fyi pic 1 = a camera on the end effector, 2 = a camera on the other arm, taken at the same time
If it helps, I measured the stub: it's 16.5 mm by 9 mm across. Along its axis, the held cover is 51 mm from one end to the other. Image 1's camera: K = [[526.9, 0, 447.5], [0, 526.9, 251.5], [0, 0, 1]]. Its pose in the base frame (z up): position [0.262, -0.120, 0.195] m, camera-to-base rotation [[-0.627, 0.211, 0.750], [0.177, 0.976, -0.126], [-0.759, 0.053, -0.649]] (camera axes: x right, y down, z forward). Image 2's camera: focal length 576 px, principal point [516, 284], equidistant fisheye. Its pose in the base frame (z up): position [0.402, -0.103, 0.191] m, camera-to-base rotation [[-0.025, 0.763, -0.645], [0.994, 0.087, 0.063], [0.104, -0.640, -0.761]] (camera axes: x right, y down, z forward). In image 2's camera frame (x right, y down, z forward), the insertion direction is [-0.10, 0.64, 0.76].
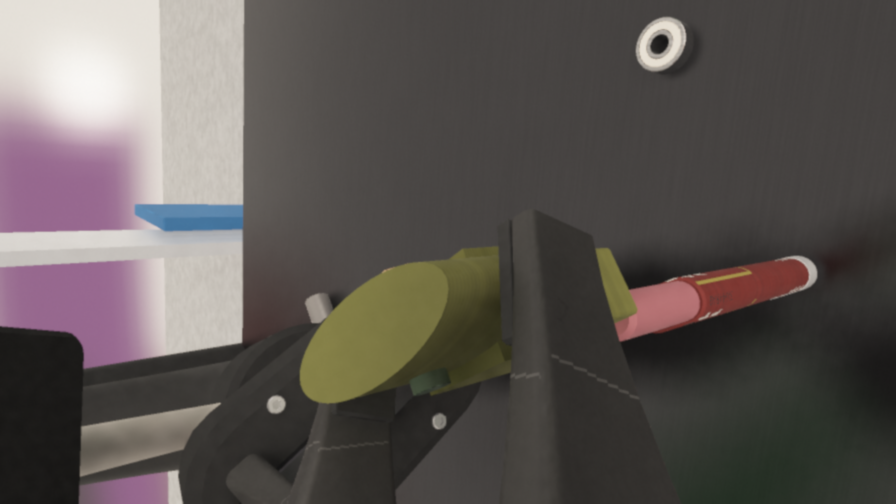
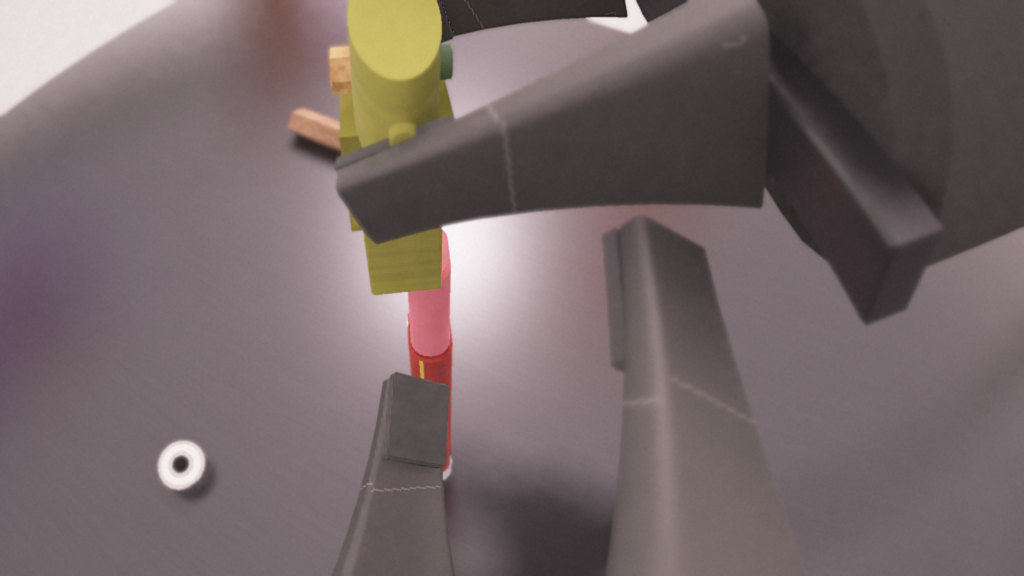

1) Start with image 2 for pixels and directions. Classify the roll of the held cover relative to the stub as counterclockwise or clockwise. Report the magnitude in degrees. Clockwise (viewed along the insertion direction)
Counterclockwise, 4°
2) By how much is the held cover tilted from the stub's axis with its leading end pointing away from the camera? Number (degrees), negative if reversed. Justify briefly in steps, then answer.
Leading end at [401, 252]
50 mm back along its center line: [393, 13]
If it were straight, that would be at [393, 13]
The difference has a component of 0.0 px away from the camera
At about 2.7 px/mm, that's 0.0 / 2.7 = 0.0 mm
Its back end leans asin(0.0 / 50) = 0° that way
Final answer: 0
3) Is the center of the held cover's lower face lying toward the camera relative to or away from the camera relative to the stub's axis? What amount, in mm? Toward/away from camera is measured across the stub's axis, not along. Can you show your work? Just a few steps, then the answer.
Image 2: leading end at [401, 252], stub at [427, 249]
Image 1: leading end at [582, 300], stub at [596, 323]
Let g be the gap along the axis, d the offset away from image 2's camera, and s the offset to the right in image 2
s ≈ -5.2 mm
In image 2 it looks -0.6 mm out along the axis: 0.69 g + 0.73 d + 0.02 s = -0.6
In image 1 it looks 1.4 mm out along the axis: 0.58 g - 0.81 d - 0.07 s = 1.4
Solving: g = 0.4 mm, d = -1.0 mm
Final answer: Toward, 1.0 mm
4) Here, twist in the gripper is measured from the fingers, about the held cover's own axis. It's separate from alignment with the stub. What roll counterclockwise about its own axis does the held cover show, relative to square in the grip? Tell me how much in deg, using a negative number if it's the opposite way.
3
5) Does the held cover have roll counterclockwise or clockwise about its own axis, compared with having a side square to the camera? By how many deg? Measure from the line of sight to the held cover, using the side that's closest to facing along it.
Counterclockwise, 2°
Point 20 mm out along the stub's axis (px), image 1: [528, 339]
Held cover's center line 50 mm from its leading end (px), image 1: [364, 341]
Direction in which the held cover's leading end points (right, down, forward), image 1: [0.76, -0.05, 0.65]
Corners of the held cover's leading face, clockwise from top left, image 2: [366, 219], [429, 213], [442, 289], [371, 297]
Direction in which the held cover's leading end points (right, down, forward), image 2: [-0.10, 0.64, 0.76]
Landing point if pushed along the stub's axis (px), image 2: [402, 253]
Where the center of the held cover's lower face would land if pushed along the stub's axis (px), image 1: [583, 299]
